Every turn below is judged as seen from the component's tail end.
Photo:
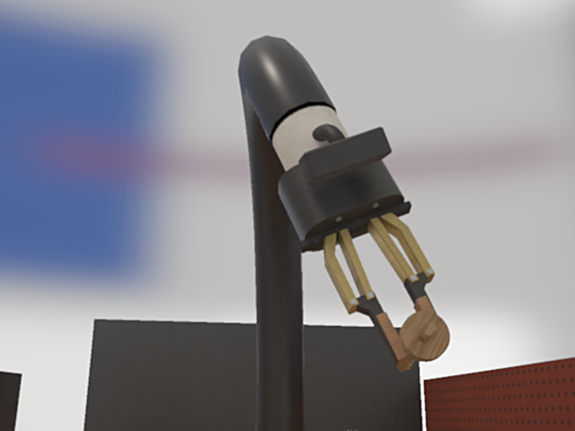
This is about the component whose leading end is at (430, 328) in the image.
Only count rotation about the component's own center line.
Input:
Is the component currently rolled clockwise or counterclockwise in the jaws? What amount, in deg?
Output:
Clockwise, 31°
